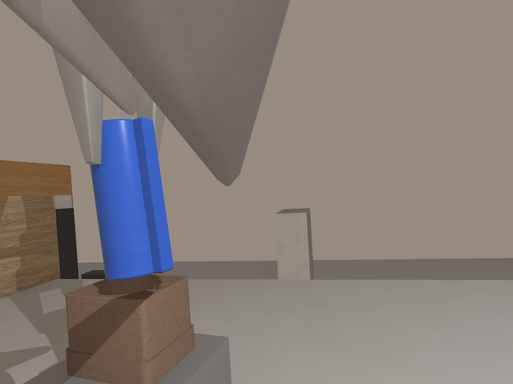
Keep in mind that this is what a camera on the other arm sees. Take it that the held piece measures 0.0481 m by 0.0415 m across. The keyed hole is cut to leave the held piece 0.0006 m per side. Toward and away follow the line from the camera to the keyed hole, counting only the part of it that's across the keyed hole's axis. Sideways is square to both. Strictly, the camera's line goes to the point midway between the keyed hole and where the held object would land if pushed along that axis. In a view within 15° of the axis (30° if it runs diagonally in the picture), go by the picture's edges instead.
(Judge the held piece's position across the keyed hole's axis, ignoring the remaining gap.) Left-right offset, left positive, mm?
-6.2 mm

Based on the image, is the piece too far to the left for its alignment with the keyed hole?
No

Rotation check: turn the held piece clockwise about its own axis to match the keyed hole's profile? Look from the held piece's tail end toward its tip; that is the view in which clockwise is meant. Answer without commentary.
no

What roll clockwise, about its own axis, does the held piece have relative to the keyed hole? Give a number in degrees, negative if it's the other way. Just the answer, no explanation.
7

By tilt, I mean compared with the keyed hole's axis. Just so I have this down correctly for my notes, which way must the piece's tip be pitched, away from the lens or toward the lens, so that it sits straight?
Away

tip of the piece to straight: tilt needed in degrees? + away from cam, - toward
+4°

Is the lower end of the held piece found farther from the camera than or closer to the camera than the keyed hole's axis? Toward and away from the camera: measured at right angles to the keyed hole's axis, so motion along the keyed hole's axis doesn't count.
closer

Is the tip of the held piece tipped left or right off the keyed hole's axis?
right

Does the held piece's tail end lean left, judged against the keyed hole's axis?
yes

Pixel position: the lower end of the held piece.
(138, 272)

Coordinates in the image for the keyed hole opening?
(129, 284)

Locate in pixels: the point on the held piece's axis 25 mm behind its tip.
(133, 236)

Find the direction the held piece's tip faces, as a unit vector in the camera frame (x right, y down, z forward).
[0.14, 0.99, -0.02]

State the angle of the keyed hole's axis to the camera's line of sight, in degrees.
76

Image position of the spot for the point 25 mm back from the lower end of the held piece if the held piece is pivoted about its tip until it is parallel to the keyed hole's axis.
(136, 236)

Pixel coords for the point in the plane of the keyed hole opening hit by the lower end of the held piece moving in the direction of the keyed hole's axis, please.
(139, 288)

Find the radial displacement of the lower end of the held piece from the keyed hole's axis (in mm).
14.5
